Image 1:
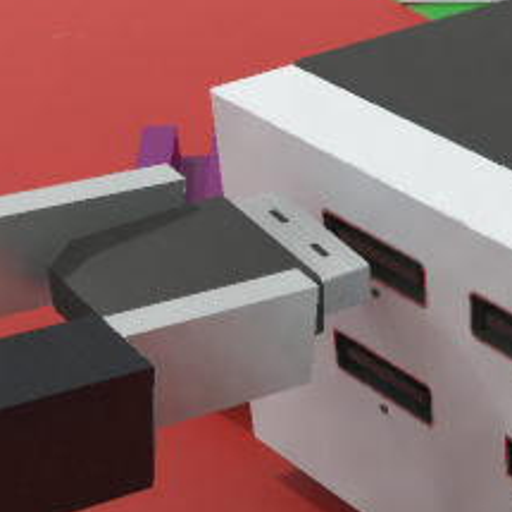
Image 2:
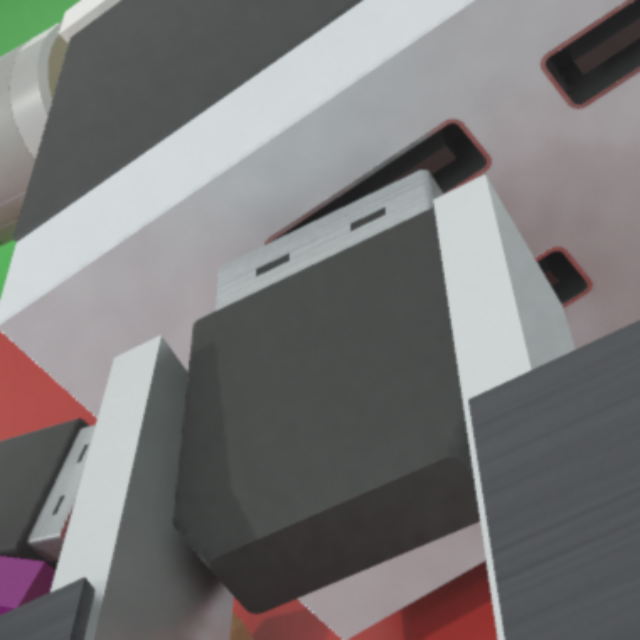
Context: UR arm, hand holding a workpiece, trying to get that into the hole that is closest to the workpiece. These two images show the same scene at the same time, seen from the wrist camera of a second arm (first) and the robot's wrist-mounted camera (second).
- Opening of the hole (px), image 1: [373, 257]
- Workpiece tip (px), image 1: [323, 244]
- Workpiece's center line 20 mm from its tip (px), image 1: [224, 277]
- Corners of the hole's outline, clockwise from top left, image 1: [323, 209], [423, 265], [425, 307], [327, 250]
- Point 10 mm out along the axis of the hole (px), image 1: [327, 275]
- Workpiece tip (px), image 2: [334, 240]
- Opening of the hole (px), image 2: [376, 204]
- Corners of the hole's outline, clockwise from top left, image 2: [265, 244], [454, 119], [490, 163], [303, 285]
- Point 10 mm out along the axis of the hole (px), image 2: [384, 250]
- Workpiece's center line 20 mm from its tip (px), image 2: [340, 350]
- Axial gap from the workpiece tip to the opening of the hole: 7 mm
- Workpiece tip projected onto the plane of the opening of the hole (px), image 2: [331, 208]
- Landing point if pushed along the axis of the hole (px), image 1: [356, 232]

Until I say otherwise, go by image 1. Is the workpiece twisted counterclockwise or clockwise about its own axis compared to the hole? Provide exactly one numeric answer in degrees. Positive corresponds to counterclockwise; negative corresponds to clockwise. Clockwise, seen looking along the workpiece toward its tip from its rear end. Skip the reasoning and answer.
-7

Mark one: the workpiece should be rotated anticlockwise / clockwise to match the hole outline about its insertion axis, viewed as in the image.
anticlockwise

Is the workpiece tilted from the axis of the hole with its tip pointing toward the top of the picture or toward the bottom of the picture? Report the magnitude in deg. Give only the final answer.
1 deg down

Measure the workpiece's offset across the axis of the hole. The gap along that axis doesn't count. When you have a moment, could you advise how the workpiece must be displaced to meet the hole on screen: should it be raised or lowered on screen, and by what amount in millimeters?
Lowered, 5 mm

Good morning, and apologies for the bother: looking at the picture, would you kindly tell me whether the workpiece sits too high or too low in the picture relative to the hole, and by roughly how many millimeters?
Too high, by 5 mm

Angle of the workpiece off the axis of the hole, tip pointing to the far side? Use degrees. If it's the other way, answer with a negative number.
-2

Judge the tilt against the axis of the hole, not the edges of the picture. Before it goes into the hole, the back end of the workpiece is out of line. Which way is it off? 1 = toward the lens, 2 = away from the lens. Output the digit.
2

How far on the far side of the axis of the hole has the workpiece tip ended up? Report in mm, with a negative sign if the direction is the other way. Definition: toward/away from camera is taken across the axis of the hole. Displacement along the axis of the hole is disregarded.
3
